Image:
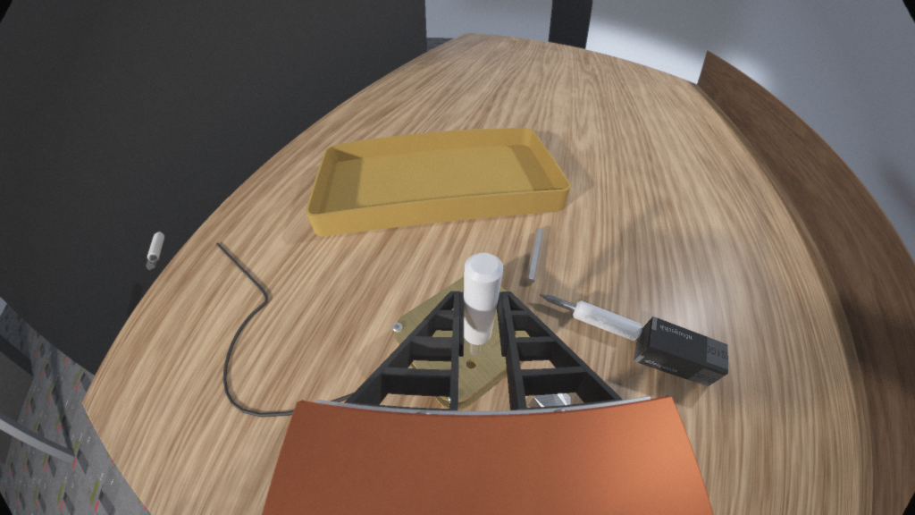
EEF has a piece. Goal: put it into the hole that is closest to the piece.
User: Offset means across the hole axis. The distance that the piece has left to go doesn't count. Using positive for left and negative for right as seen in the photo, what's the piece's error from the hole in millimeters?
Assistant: -2 mm
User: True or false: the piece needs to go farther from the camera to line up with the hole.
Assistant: False
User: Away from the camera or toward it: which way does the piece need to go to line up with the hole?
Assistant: toward
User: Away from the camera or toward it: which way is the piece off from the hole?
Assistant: away
